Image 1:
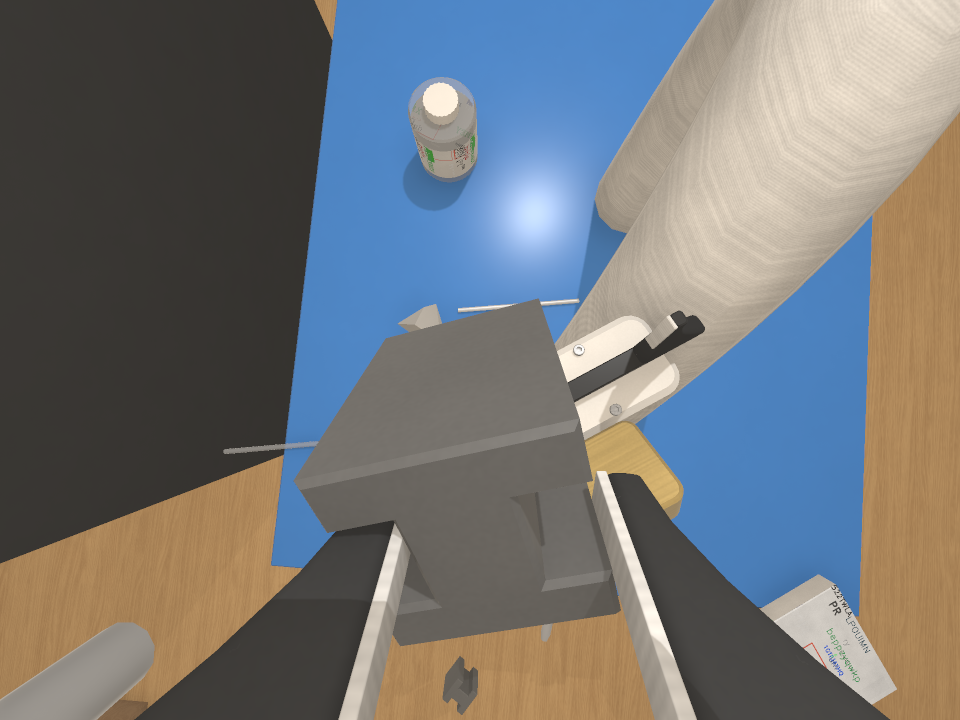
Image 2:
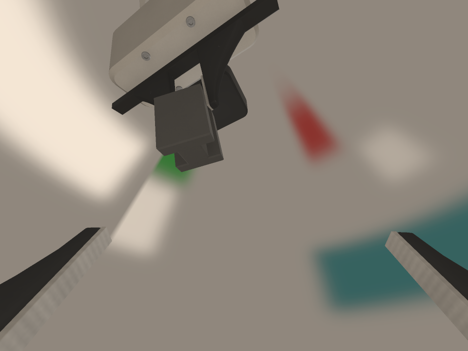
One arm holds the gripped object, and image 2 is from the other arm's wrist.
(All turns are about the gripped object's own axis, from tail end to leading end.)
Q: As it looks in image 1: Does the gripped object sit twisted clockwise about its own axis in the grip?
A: No
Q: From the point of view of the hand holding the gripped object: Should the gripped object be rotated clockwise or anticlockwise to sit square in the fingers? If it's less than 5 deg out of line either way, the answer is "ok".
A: Clockwise
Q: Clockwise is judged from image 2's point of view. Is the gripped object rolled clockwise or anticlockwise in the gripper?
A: Clockwise
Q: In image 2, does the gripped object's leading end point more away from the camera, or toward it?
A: Toward
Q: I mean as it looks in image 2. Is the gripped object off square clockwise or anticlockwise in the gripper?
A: Clockwise
